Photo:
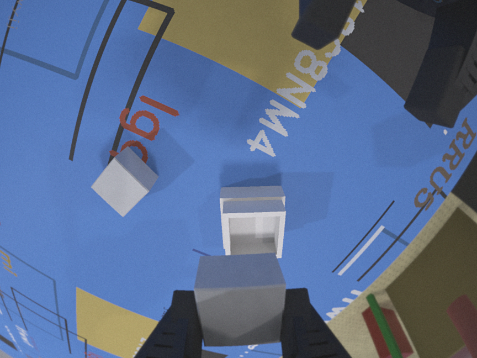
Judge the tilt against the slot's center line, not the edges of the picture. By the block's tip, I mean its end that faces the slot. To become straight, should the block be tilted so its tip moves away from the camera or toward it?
It should be tilted so its tip moves toward the camera.
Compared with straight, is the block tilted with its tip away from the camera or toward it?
It's tilted with its tip away from the camera.
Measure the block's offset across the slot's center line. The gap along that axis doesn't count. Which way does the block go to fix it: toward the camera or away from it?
Away from the camera, 14 mm.
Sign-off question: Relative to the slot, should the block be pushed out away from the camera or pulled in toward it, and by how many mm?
Out away from the camera, 14 mm
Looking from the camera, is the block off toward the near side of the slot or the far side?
Near side
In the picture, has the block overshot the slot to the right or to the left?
It has overshot to the left.
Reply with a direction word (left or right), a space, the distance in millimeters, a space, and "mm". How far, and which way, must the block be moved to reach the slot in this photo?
right 9 mm
